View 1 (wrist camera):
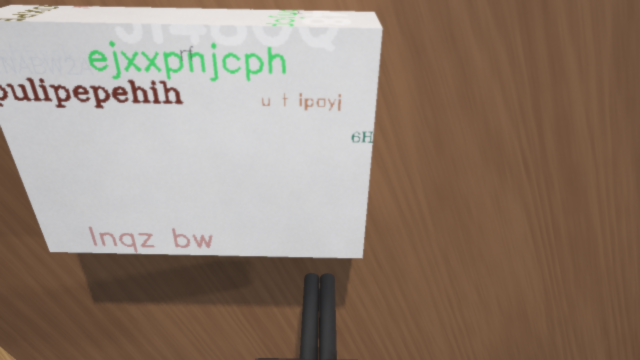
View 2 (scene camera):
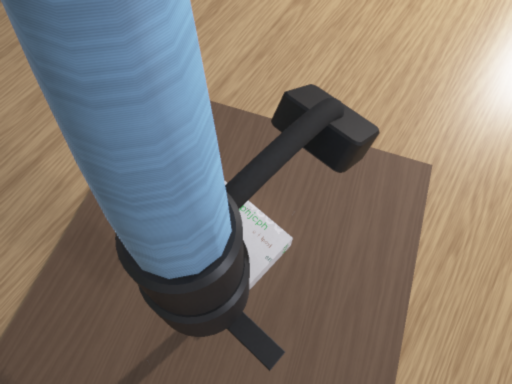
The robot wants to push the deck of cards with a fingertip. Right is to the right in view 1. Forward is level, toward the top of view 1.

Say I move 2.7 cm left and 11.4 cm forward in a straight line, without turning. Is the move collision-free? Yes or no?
No
